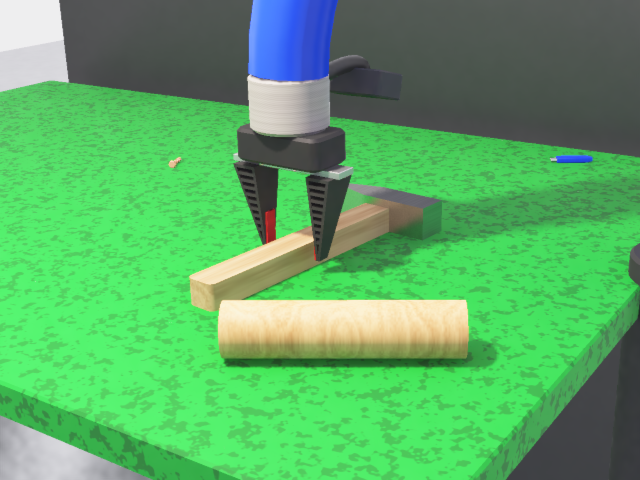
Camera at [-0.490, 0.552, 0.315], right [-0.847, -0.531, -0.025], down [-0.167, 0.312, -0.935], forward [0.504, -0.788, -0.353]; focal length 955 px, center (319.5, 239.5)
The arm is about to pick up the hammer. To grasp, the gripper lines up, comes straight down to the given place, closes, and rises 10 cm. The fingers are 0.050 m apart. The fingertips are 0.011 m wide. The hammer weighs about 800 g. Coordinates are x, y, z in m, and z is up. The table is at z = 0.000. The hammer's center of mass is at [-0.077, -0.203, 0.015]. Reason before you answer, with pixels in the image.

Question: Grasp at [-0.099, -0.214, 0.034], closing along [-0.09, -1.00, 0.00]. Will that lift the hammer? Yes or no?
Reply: Open fingertips: [392, 203] and [420, 189]
Their height above the table: 0.034 m
Way in: clear.
Between the pads: nothing. They close 0.002 m short of it.
Answer: No
